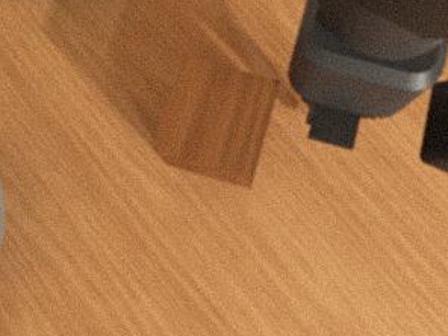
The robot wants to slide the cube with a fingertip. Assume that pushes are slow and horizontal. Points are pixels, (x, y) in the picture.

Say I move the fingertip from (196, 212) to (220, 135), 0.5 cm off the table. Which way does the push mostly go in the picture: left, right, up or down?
up

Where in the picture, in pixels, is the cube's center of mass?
(219, 126)

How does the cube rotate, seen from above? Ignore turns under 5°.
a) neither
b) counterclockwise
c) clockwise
a
